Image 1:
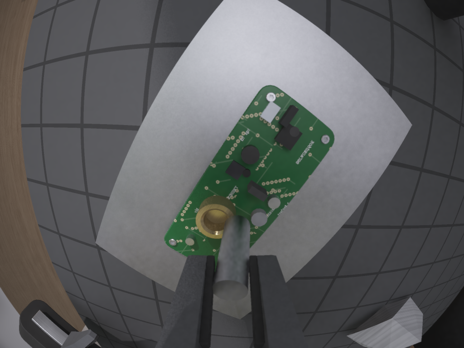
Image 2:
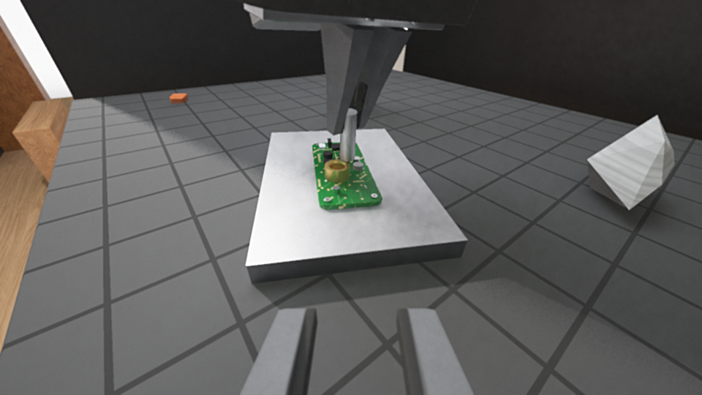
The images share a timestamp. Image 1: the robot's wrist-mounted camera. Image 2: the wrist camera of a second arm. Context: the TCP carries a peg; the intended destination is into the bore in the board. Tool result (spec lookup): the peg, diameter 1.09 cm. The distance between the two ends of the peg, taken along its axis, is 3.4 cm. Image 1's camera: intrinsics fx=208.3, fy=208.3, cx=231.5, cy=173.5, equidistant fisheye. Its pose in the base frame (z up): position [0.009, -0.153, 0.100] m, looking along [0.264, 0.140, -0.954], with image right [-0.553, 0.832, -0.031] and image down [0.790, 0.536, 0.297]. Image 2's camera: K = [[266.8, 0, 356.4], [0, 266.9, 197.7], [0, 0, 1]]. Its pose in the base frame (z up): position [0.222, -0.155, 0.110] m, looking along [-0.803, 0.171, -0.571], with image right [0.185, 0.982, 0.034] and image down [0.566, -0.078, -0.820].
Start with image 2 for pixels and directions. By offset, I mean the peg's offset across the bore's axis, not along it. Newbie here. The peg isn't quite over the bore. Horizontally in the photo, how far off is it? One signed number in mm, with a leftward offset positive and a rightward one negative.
-7.1 mm

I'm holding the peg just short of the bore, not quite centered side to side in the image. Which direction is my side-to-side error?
Rightward.
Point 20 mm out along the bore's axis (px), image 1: [210, 250]
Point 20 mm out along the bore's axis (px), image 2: [337, 138]
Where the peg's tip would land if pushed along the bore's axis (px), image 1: [237, 222]

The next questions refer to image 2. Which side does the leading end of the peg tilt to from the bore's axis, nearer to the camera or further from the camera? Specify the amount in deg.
Further, 5°

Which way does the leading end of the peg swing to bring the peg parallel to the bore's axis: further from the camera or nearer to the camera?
Nearer

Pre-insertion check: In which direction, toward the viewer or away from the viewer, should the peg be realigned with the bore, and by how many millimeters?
Toward the viewer, 6.5 mm

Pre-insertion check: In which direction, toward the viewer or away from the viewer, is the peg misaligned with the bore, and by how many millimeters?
Away from the viewer, 6.5 mm
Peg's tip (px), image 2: [347, 157]
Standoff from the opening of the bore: 2.7 mm
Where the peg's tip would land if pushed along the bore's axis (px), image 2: [347, 161]
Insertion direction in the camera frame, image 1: [0.03, -0.30, 0.95]
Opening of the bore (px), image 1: [215, 222]
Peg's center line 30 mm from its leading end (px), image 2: [348, 118]
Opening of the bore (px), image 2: [337, 165]
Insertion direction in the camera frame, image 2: [-0.03, 0.82, 0.57]
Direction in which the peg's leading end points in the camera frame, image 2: [-0.05, 0.76, 0.65]
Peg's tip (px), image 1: [237, 225]
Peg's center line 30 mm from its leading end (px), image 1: [231, 280]
